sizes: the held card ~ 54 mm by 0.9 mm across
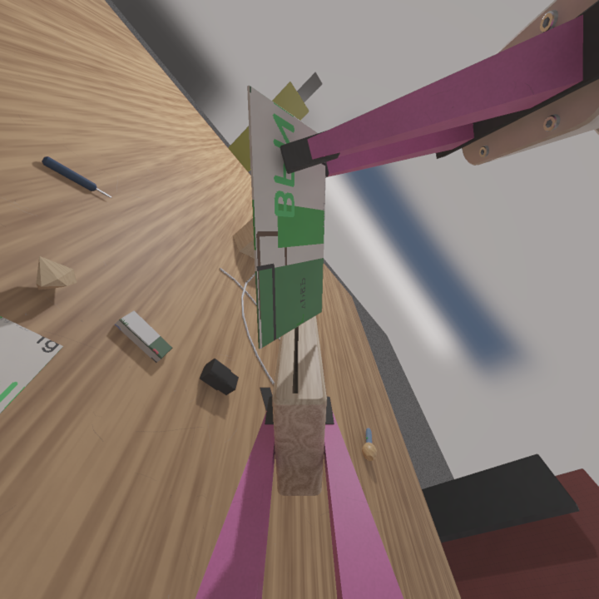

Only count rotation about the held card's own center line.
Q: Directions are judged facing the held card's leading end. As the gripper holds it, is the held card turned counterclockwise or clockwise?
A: Counterclockwise
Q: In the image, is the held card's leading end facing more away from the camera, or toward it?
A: Away
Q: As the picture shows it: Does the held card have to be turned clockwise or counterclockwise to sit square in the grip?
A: Counterclockwise
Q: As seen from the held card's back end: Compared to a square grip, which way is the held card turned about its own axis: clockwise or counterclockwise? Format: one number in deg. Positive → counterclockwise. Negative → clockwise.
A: -31
